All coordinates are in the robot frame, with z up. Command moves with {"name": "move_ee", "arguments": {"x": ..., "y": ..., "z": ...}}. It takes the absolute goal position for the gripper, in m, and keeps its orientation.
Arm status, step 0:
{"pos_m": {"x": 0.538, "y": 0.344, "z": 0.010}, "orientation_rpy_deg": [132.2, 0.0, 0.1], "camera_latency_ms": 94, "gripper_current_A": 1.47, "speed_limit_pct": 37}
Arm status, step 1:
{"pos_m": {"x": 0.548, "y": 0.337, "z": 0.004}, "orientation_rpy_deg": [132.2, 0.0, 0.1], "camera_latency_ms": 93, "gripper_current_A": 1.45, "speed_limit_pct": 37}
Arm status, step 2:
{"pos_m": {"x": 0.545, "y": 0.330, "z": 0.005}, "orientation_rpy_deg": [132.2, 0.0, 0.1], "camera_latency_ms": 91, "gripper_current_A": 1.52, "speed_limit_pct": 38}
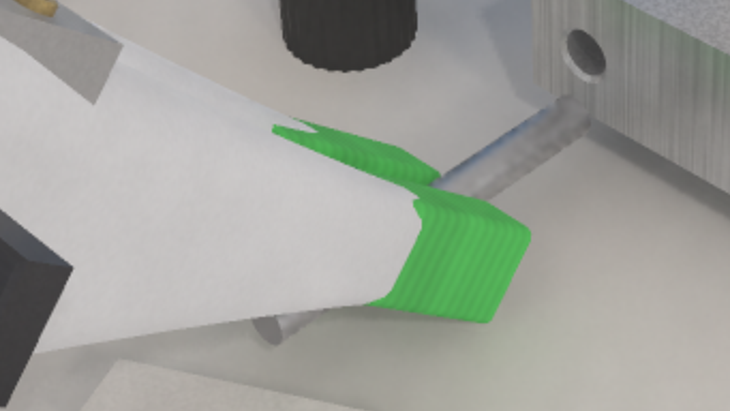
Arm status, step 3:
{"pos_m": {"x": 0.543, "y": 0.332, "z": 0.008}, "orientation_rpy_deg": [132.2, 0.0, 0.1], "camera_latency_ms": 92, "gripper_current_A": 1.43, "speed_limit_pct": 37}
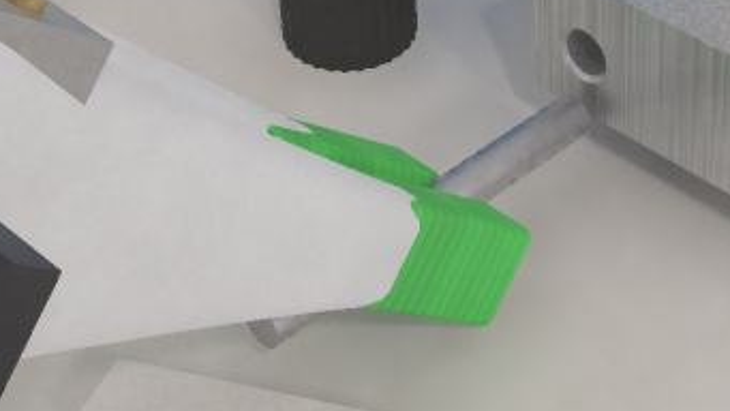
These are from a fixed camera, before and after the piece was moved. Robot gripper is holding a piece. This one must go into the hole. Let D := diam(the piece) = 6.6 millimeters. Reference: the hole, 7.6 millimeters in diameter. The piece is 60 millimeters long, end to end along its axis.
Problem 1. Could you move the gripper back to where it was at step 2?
{"name": "move_ee", "arguments": {"x": 0.545, "y": 0.330, "z": 0.005}}
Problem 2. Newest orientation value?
[132.2, 0.0, 0.1]
